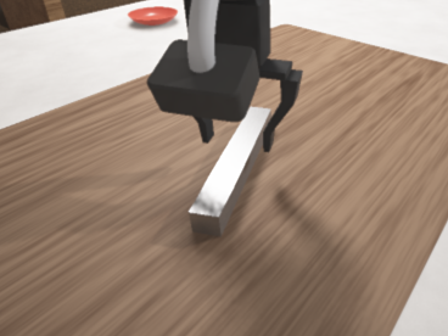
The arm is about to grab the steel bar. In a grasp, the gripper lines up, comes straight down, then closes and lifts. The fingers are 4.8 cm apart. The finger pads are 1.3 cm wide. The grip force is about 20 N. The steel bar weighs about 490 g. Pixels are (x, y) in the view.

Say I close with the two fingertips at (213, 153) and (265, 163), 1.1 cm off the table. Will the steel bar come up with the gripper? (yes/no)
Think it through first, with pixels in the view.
Way in: clear.
The fingers overlap it by 0.9 cm from their tips.
Width at the pads: 2.2 cm
Once gripped, the pads press on it head-on.
Weight: about 490 g
Center of mass: (238, 159), 0.1 cm horizontally from the middle of where it's gripped
The pads can hold that.
Answer: yes
